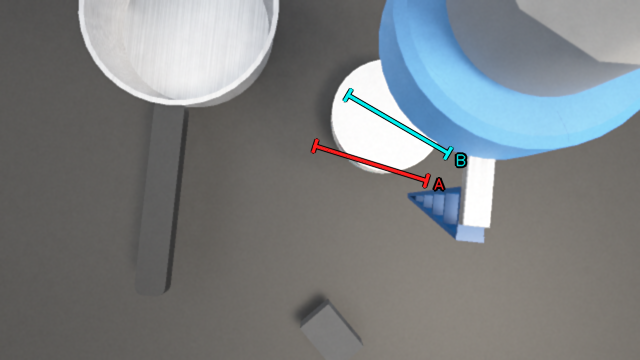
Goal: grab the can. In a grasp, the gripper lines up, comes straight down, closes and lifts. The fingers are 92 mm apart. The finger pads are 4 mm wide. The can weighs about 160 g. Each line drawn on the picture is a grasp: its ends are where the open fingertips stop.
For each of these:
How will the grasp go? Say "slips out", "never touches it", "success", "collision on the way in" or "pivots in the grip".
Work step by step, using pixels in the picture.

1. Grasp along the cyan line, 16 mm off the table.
Open fingertips: [348, 95] and [448, 153]
Way in: a finger hits the can at [347, 85].
Answer: collision on the way in
